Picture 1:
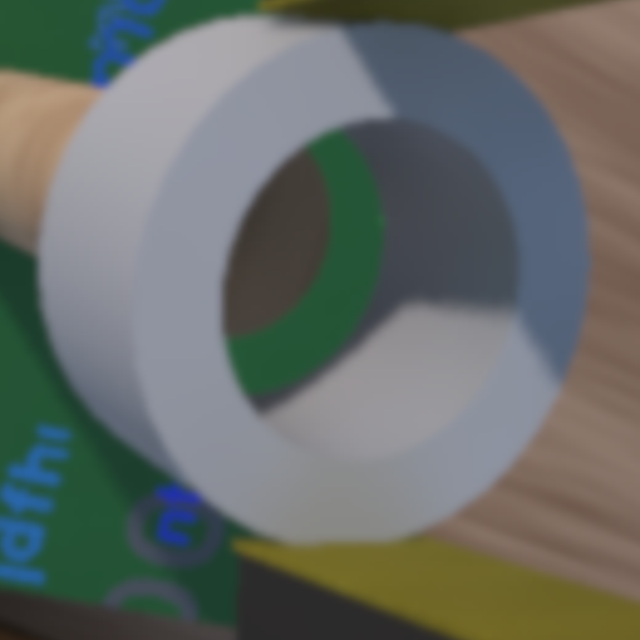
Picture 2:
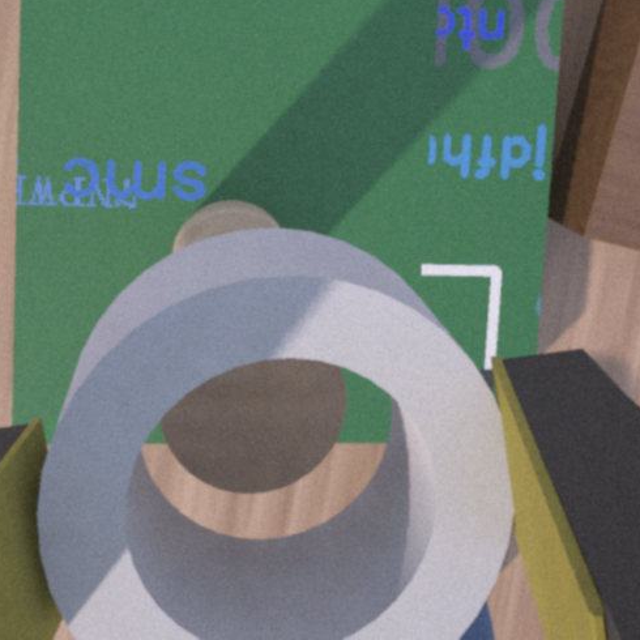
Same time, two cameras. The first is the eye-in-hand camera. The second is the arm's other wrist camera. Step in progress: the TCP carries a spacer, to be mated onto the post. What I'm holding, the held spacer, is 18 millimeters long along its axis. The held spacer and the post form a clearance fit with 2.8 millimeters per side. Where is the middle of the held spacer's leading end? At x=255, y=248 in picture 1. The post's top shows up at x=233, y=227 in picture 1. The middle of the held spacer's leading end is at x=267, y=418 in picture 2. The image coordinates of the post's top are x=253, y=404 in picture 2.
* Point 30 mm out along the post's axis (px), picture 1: x=446, y=299
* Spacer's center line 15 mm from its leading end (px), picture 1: x=354, y=283
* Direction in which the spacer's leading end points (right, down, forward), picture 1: [-0.40, -0.13, 0.91]
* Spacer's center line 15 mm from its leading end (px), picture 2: x=280, y=491
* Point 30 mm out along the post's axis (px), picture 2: x=279, y=568
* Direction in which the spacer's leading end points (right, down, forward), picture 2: [-0.13, -0.11, 0.98]
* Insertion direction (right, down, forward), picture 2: [-0.13, -0.11, 0.98]
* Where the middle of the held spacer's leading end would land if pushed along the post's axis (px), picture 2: x=264, y=402
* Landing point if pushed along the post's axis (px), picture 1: x=231, y=239
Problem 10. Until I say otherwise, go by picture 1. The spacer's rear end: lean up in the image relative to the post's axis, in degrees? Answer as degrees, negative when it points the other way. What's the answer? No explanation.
0.0
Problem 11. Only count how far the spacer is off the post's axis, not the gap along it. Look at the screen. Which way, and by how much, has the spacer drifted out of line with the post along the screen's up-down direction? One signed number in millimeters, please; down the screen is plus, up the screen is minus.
+1.0 mm
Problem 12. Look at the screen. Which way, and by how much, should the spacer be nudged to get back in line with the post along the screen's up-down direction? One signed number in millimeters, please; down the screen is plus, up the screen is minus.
-1.0 mm
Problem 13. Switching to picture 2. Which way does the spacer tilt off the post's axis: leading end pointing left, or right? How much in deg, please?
0.0 degrees
